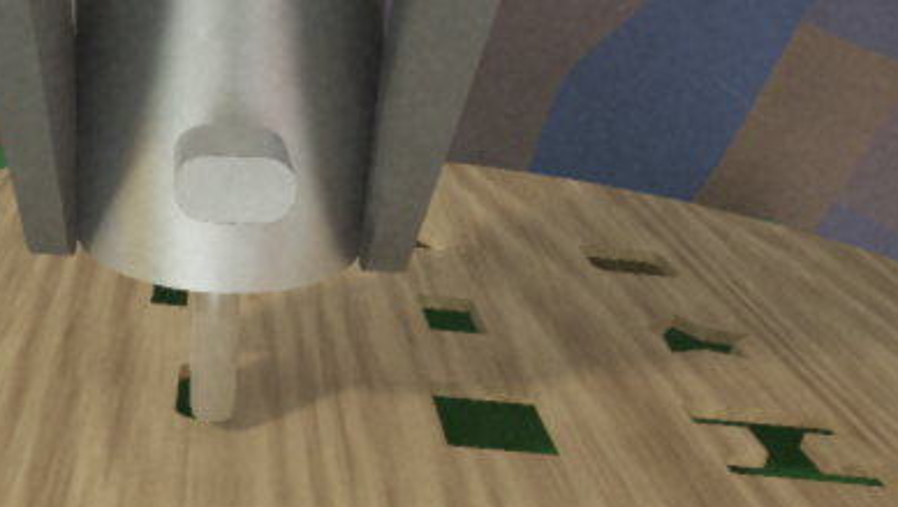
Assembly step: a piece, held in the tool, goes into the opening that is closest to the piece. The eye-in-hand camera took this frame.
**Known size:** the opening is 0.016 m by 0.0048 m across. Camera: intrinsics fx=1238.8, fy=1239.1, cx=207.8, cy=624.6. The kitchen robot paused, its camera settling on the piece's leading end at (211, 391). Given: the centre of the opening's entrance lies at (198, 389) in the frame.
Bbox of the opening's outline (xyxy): [175, 362, 221, 419]
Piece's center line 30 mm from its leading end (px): (226, 86)
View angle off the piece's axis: 66.0°
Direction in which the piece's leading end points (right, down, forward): [-0.04, 0.82, 0.57]
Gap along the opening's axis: 2.3 mm
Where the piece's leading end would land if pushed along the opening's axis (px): (209, 411)
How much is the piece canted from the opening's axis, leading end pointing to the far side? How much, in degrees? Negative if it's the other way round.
1.5
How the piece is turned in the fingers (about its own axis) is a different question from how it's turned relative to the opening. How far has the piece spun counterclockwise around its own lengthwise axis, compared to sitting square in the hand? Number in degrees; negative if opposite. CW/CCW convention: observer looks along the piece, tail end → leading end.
2.6
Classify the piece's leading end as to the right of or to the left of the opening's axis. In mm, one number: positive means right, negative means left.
1.3
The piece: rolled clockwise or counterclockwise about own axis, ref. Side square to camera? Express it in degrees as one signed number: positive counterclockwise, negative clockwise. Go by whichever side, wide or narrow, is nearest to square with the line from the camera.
2.6
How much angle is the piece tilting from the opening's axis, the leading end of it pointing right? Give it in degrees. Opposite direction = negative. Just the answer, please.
2.4
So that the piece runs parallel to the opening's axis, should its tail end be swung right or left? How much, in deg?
Right, 2.4°
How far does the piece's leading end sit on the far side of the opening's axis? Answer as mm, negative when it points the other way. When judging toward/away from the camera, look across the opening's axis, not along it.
-5.6
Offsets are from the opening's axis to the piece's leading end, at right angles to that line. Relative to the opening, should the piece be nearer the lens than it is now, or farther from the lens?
Farther
